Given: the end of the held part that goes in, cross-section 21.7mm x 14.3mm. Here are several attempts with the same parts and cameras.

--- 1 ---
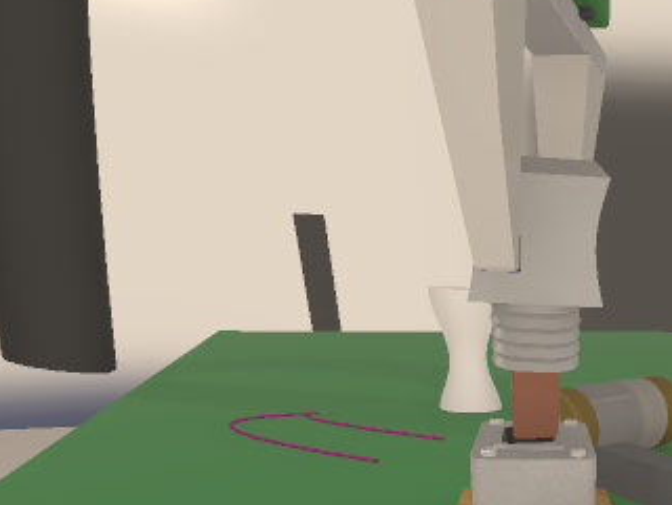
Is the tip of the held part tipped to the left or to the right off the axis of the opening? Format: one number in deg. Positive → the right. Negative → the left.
-1

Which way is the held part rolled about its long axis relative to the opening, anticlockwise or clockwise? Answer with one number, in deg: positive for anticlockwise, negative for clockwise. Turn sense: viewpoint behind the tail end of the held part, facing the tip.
0

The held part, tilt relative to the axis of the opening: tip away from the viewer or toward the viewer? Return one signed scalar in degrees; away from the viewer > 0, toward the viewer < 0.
+12

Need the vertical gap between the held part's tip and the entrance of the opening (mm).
3 mm

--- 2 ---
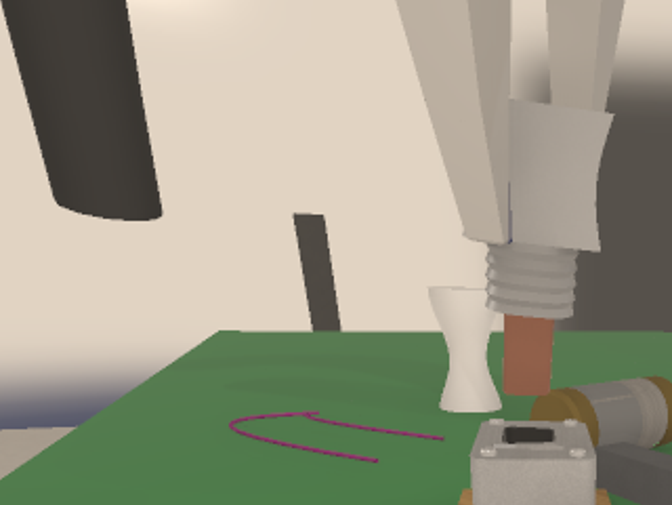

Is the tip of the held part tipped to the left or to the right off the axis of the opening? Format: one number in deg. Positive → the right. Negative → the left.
-4

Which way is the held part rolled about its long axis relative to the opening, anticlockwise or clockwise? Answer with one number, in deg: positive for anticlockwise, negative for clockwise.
0

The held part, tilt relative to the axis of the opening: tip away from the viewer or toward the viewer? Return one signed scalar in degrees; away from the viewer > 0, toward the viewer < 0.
+9

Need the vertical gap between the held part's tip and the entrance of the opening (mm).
15 mm
